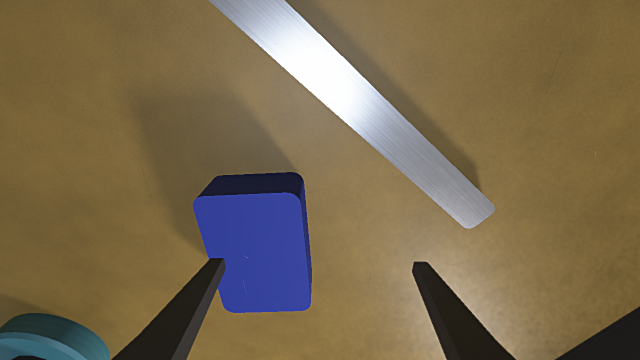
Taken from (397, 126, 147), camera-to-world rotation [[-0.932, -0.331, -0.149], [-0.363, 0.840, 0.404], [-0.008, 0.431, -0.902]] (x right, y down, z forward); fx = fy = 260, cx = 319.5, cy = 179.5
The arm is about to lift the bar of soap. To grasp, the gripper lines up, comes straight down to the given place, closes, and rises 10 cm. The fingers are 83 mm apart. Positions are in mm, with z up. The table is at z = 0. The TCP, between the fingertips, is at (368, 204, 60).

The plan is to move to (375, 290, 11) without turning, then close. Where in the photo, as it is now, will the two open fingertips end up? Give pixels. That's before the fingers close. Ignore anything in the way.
(212, 294) and (324, 296)

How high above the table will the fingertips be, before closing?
11 mm

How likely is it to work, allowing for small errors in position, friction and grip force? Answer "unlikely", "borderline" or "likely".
unlikely

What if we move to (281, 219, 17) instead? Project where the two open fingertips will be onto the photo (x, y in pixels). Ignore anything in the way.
(370, 268) and (495, 271)

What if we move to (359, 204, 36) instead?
(256, 234) and (413, 237)

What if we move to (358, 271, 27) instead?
(234, 303) and (359, 305)

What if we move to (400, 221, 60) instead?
(144, 268) and (329, 271)
